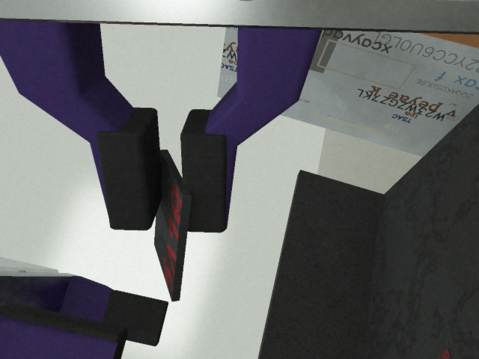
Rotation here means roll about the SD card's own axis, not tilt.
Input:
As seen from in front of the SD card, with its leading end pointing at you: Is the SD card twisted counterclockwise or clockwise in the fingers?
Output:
Clockwise

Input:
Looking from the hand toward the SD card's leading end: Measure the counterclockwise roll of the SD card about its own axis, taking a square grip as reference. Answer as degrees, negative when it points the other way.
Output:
22

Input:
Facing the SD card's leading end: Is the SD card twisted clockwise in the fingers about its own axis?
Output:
Yes

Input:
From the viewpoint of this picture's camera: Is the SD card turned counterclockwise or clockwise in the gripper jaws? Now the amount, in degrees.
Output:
Counterclockwise, 22 degrees
